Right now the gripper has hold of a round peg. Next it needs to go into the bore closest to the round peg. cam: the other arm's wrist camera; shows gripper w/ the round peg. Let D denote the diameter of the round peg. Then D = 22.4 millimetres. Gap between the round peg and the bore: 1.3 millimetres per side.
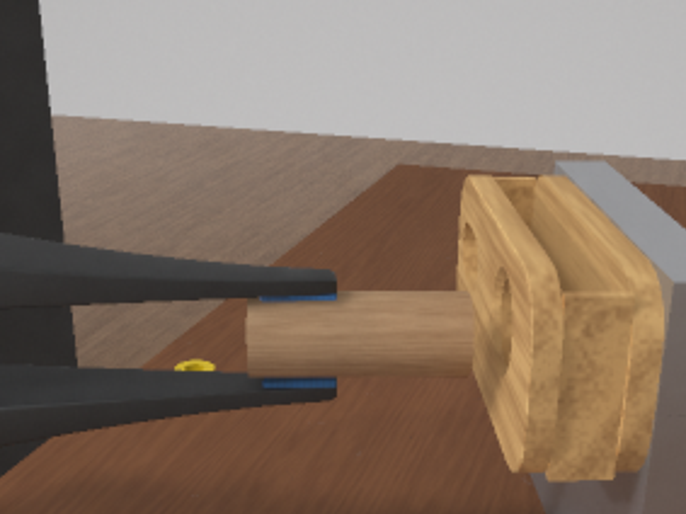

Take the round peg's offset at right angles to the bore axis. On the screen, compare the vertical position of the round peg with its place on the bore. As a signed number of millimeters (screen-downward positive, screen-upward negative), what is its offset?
+3 mm
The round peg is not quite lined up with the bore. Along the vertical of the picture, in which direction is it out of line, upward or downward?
Downward
